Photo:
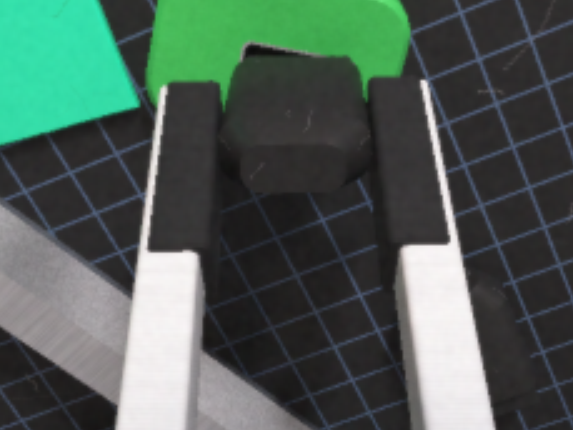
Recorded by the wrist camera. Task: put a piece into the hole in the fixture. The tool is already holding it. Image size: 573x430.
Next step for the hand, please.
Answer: Turn the piece 13 degrees clockwise, as seen from its tail end. Then guide it straight in.
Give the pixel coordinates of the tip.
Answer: (296,72)
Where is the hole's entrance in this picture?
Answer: (296,70)
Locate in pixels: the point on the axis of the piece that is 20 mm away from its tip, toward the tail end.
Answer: (295,116)
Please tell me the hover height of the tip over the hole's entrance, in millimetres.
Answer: 1
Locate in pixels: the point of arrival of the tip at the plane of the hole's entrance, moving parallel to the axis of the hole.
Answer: (296,69)
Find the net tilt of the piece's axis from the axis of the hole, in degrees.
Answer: 2
